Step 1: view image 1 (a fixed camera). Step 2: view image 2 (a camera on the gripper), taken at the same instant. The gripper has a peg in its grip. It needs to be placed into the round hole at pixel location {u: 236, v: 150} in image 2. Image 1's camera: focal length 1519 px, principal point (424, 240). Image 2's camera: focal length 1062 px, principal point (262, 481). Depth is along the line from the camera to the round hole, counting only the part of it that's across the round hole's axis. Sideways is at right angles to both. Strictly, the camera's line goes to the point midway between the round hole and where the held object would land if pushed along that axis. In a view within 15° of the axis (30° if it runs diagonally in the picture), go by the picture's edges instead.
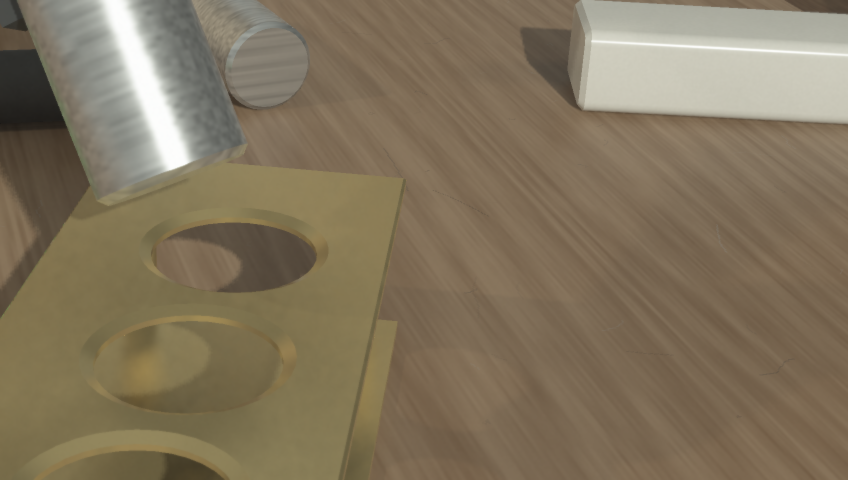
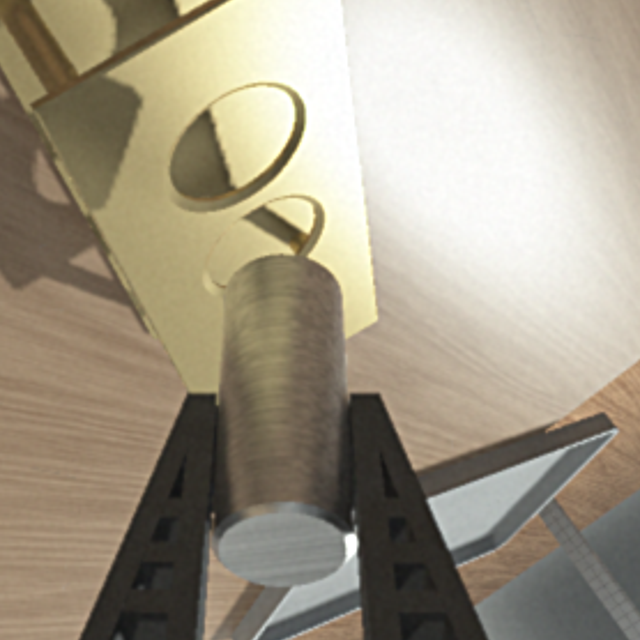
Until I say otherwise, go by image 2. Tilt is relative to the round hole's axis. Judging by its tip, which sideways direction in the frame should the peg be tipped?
Left
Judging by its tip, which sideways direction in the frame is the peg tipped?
Right
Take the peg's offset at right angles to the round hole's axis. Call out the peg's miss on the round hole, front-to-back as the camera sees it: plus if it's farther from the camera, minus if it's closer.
+15.1 mm
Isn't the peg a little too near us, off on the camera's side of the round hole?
No
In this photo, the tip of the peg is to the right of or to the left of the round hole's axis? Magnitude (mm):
left, 6.9 mm
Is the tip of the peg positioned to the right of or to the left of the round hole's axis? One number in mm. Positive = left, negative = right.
6.9
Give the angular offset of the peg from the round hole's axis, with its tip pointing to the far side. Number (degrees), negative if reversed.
26
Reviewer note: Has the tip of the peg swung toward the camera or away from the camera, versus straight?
The tip has swung 26° away from the camera.
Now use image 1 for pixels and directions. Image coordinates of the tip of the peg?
(176, 179)
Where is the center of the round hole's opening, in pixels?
(234, 247)
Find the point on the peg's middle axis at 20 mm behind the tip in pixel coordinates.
(113, 20)
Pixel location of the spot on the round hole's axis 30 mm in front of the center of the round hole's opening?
(235, 31)
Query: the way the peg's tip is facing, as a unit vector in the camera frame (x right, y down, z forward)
[0.36, 0.93, 0.06]
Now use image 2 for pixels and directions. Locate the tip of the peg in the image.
(283, 296)
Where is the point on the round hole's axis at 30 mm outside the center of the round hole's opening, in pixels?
(339, 296)
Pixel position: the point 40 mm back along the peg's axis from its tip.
(283, 496)
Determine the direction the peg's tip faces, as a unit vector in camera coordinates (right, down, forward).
[0.01, -0.78, 0.62]
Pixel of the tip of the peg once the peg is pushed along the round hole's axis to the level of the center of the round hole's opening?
(232, 222)
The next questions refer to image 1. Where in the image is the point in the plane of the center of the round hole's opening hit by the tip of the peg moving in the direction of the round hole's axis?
(177, 303)
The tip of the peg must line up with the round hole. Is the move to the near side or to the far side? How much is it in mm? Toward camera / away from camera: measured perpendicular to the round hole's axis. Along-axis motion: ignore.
far side, 14.9 mm
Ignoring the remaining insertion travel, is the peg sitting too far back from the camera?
No.
